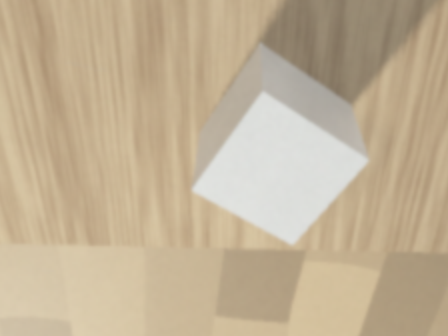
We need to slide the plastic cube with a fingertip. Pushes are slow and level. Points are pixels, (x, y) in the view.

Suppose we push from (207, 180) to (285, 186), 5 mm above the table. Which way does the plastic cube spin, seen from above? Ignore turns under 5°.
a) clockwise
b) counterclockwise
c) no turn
b
